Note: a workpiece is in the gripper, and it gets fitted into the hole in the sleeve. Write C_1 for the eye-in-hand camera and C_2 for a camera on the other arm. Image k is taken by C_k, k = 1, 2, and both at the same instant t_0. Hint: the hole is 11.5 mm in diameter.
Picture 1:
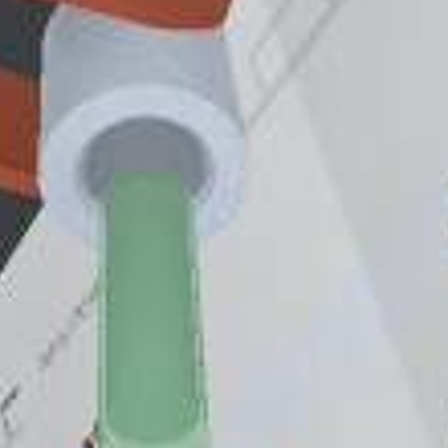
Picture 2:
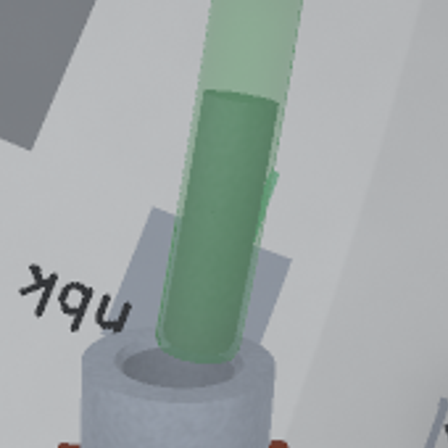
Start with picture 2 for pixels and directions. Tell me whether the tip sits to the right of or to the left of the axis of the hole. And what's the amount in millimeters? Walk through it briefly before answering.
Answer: Tip at [196, 348], hole at [178, 361]
Gap along the axis ≈ 1.2 mm
Pushed straight in, it lands at [195, 359]
Its miss has a component of 16.7 px to the right
Scale that way ≈ 9.8 px/mm
Offset = 16.7 / 9.8 = 1.7 mm
Answer: 1.7 mm right
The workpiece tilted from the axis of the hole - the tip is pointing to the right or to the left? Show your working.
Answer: Tip at [196, 348]
30 mm back along its center line: [247, 61]
If it were straight, that would be at [207, 57]
The difference has a component of 39.7 px to the right
At about 10.33 px/mm, that's 39.7 / 10.33 = 3.8 mm
Its rear end leans asin(3.8 / 30) = 7° that way, so its tip points to the left
Answer: Left
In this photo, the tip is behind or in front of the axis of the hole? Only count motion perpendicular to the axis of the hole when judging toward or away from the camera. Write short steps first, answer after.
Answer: Picture 2: tip at [196, 348], hole at [178, 361]
Picture 1: tip at [146, 199], hole at [145, 175]
Let g be the gap along the axis, d the offset away from picture 2's camera, and s the offset to the right in picture 2
s ≈ 1.7 mm
In picture 2 it looks 1.4 mm out along the axis: 0.91 g + 0.4 d = 1.4
In picture 1 it looks 0.0 mm across the axis (right is positive): 0.92 d - 0.38 s = 0.0
Solving: g = 1.2 mm, d = 0.7 mm
Answer: Behind
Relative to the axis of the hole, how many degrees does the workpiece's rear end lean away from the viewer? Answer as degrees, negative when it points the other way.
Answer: 1
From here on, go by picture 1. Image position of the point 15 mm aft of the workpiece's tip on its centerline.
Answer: [150, 315]
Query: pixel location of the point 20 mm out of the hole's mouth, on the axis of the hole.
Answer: [155, 310]
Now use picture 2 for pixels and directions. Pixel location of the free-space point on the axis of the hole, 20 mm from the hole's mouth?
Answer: [186, 172]
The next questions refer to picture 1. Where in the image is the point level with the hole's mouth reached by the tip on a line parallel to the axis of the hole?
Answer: [146, 191]
